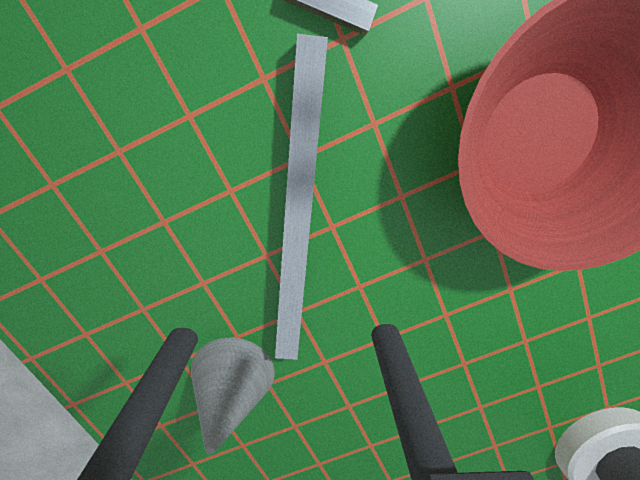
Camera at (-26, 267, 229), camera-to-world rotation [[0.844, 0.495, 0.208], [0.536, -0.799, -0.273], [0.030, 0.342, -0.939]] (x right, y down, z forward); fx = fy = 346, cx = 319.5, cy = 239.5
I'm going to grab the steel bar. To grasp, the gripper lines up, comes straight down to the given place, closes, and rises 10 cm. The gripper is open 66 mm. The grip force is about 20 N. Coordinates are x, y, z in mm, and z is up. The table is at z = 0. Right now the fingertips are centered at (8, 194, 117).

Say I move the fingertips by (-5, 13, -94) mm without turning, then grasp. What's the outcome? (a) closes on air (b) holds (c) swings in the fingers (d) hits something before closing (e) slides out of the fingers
a
